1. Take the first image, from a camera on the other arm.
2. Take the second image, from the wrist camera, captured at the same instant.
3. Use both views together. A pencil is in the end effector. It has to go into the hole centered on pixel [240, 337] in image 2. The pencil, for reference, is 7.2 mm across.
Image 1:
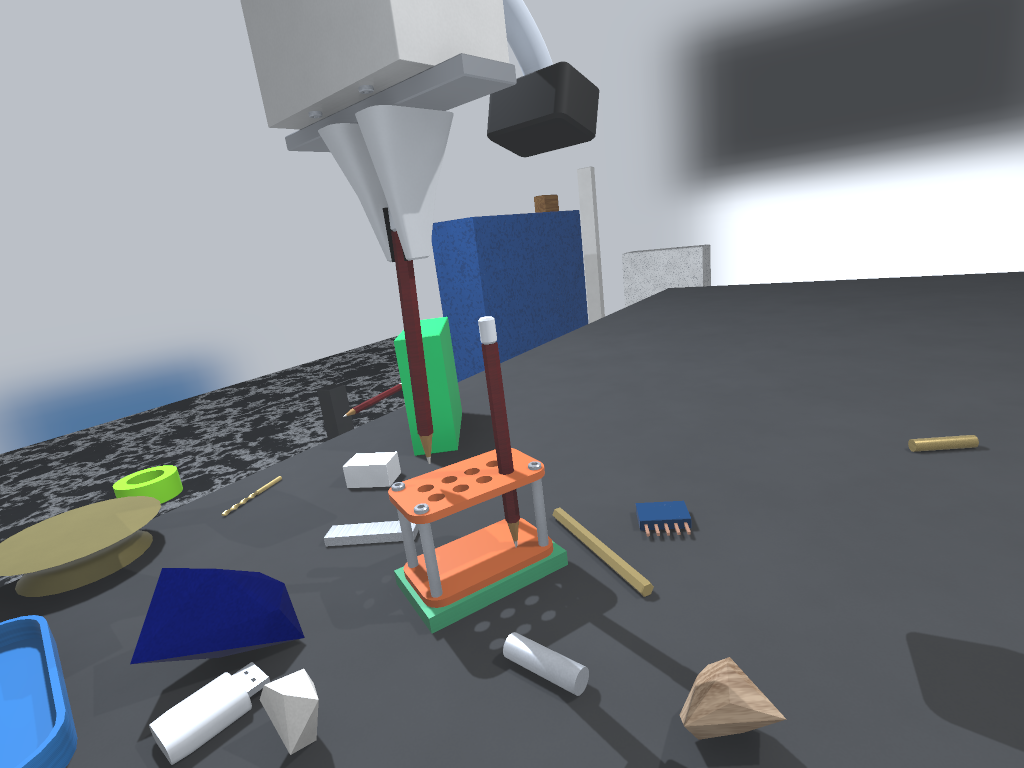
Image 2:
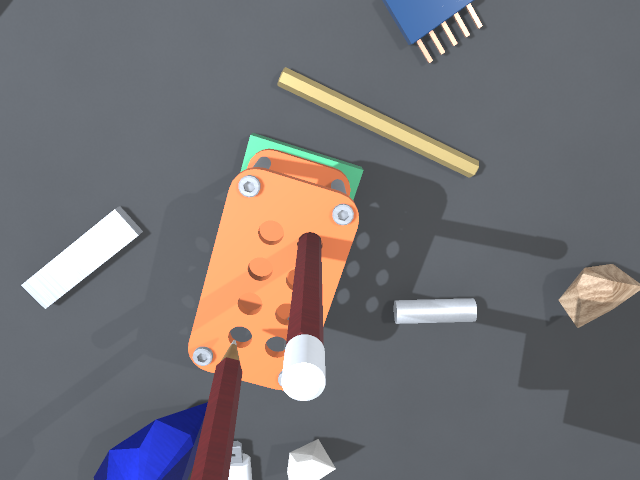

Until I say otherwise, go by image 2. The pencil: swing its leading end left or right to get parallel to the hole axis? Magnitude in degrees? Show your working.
Leading end at [234, 340]
50 mm back along its center line: [212, 462]
If it were straight, that would be at [195, 463]
The difference has a component of 16.2 px right
At about 5.01 px/mm, that's 16.2 / 5.01 = 3.2 mm
Its back end leans asin(3.2 / 50) = 4° that way, so its leading end points left
Answer: right, 4°
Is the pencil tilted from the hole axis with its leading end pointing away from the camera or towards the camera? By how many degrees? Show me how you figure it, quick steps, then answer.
If it were straight, the pencil would be seen about 30° from end-on
It's seen about 29° from end-on
Its back end leans 30 - 29 = 1° towards the camera, so its leading end points away from the camera
Answer: away, 1°
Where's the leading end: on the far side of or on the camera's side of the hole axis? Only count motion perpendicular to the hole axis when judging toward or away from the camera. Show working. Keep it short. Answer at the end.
Image 2: leading end at [234, 340], hole at [240, 337]
Image 1: leading end at [429, 463], hole at [425, 488]
Let g be the gap along the axis, d the offset away from image 2's camera, and s the offset to the right in image 2
s ≈ -1.3 mm
In image 2 it looks 1.4 mm out along the axis: 0.49 g + 0.87 d + 0.01 s = 1.4
In image 1 it looks 10.5 mm out along the axis: 0.91 g - 0.13 d - 0.4 s = 10.5
Solving: g = 10.4 mm, d = -4.2 mm
Answer: camera's side
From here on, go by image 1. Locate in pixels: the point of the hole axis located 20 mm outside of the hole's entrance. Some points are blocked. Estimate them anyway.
[418, 447]
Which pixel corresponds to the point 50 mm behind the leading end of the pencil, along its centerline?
[416, 358]
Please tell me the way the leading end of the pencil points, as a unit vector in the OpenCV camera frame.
[0.07, 0.95, 0.31]
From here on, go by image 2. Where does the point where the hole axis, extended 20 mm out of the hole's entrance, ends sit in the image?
[229, 372]
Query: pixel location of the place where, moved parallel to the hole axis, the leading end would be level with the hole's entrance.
[239, 324]
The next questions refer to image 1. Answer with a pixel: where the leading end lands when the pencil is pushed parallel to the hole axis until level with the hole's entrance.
[433, 484]
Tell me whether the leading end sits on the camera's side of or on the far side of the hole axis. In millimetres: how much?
far side, 2.6 mm
